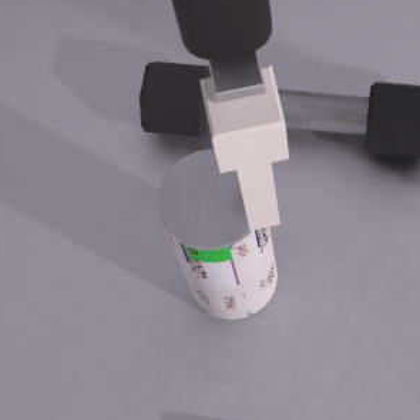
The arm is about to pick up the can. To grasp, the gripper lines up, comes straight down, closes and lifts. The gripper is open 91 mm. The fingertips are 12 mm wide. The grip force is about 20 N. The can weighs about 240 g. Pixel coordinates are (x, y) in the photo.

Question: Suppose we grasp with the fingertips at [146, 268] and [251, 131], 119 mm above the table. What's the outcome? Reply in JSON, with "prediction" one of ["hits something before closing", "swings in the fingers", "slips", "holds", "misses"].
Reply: {"prediction": "holds"}
